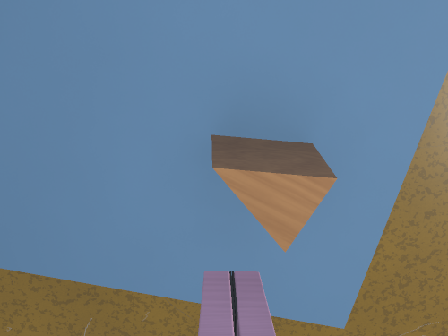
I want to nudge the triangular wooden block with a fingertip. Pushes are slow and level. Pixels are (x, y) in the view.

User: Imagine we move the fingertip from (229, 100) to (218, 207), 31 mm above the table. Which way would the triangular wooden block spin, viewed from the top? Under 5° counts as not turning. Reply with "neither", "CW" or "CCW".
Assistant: CCW
